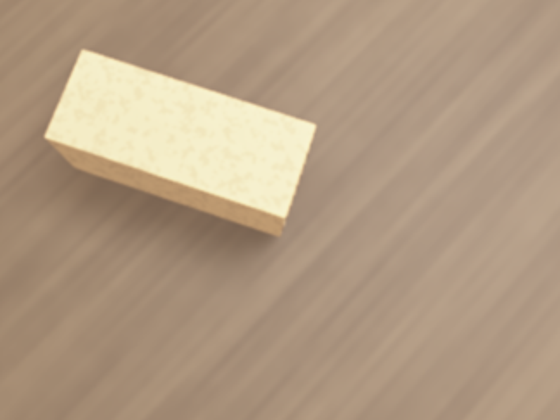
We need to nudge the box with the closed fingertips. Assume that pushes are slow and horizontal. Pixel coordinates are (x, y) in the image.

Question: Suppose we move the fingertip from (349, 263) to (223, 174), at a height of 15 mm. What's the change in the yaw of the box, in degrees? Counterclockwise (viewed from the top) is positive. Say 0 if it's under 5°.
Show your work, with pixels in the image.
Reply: In the image, it goes mostly left.
The center of mass is at (186, 148).
The push's line passes through the center of mass.
Pushing left, through the center of mass, slides it with almost no turn.
Answer: 0
